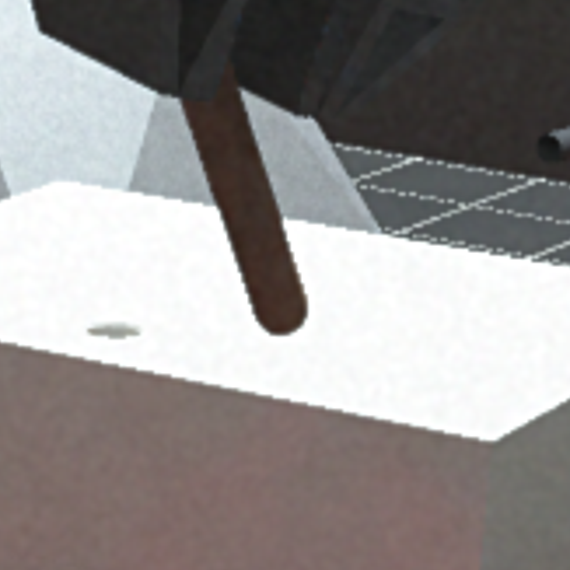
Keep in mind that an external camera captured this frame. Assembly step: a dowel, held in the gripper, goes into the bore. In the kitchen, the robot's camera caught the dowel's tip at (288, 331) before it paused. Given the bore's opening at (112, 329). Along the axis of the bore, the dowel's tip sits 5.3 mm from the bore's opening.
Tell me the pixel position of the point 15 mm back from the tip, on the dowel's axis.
(240, 186)

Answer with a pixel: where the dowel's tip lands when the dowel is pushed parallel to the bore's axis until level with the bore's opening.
(284, 390)

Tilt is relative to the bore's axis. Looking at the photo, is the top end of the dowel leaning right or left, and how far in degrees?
Left, 20°

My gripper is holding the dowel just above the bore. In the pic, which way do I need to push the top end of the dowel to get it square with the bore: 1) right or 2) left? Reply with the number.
1

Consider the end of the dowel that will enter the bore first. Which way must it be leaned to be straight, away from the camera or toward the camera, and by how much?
Toward the camera, 17°

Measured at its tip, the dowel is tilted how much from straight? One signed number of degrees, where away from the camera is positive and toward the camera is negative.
+17°

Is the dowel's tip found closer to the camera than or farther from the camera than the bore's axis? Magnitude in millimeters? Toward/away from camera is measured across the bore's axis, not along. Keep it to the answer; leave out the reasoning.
17 mm closer

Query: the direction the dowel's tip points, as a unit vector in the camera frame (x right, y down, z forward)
[0.36, 0.73, 0.58]

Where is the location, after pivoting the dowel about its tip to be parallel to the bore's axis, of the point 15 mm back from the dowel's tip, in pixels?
(301, 159)

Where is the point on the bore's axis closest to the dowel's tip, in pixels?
(115, 273)

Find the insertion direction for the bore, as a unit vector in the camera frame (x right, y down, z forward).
[-0.01, 0.92, 0.40]

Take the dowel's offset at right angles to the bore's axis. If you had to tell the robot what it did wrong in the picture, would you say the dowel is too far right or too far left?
I'd say it's too far right.

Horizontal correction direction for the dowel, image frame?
left
